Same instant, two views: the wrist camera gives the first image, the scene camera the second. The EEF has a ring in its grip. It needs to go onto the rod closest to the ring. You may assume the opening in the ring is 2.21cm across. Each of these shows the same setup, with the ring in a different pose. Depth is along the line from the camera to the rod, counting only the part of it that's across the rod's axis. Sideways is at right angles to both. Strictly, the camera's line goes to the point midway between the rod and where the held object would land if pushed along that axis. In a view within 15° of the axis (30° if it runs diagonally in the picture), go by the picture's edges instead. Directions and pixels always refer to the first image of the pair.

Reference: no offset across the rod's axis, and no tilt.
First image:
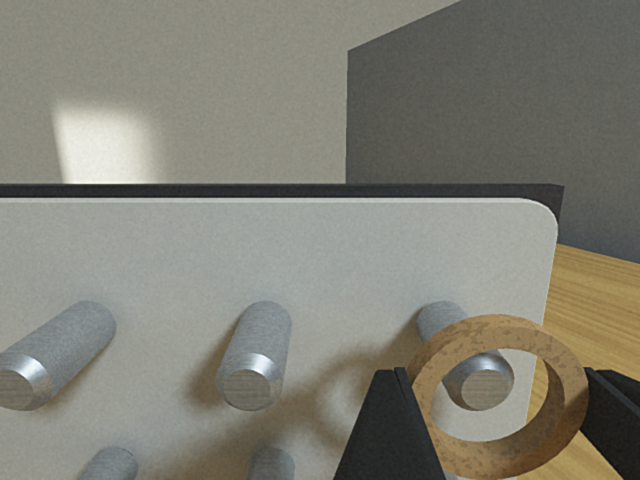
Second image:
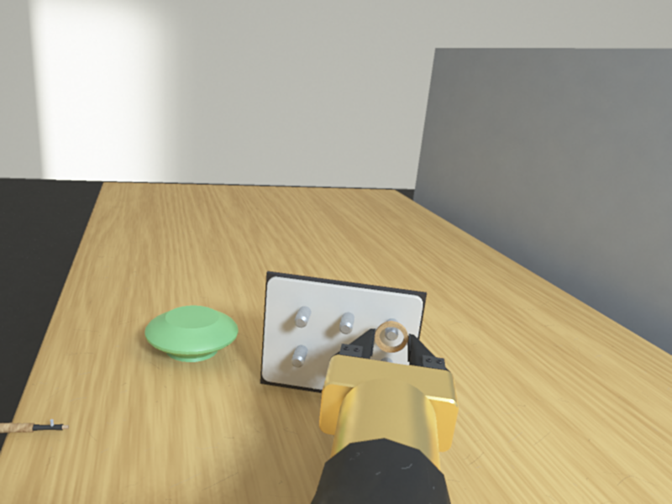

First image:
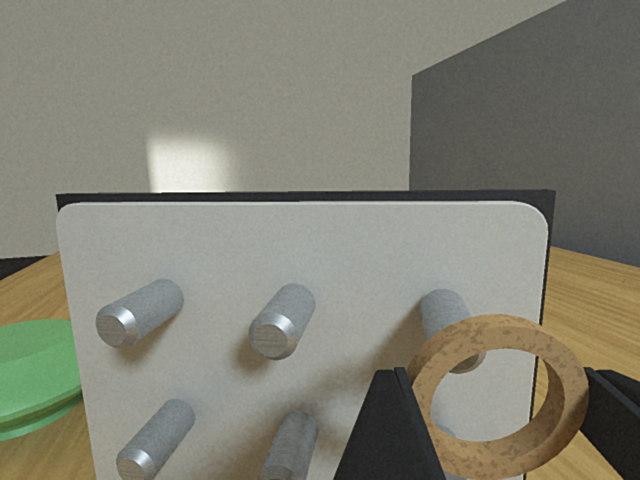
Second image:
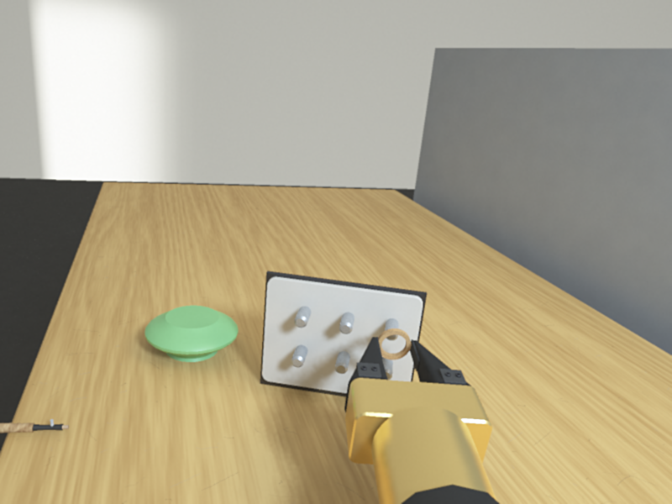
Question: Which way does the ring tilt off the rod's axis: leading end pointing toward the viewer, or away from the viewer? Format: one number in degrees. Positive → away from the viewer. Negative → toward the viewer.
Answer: -7
